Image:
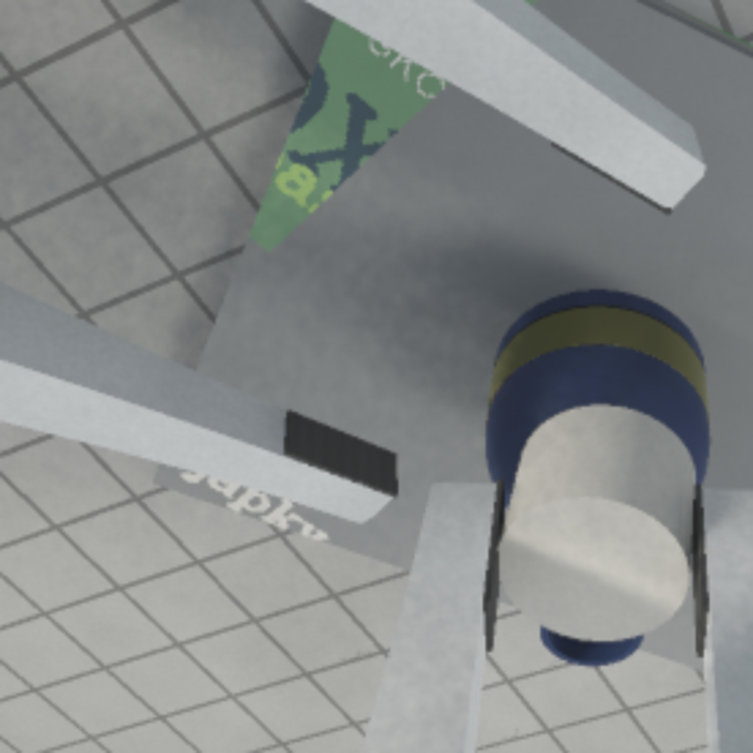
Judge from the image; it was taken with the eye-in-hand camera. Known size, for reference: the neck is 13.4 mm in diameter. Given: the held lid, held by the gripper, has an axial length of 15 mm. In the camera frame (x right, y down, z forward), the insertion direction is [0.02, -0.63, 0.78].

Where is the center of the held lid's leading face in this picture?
(607, 475)

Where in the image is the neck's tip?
(591, 635)

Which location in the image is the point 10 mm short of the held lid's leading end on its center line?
(597, 537)

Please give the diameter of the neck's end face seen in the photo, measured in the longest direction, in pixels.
104 px

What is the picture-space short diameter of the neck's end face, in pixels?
67 px

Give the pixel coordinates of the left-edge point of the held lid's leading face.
(520, 468)

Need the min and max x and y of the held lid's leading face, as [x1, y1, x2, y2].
[521, 404, 695, 541]

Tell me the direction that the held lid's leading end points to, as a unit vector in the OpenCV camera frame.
[0.11, -0.55, 0.83]

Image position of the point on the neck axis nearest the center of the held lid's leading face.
(590, 674)

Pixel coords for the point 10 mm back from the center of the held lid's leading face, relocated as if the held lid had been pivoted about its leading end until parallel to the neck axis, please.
(606, 544)

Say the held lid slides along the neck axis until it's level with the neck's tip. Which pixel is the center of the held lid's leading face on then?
(608, 436)

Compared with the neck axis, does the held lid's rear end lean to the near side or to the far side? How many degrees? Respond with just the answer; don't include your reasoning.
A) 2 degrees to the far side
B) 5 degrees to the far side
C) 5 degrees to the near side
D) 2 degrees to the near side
C

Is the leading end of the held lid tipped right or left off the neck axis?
right

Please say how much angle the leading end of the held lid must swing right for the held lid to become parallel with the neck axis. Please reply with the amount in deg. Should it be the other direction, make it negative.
-5

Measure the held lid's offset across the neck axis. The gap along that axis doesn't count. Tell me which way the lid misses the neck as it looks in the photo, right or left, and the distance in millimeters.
Right, 1 millimeter

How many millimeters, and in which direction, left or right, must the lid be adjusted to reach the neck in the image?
1 mm, left

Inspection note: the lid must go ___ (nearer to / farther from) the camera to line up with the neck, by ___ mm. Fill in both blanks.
Farther from, 34 mm

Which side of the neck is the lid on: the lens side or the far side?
the lens side
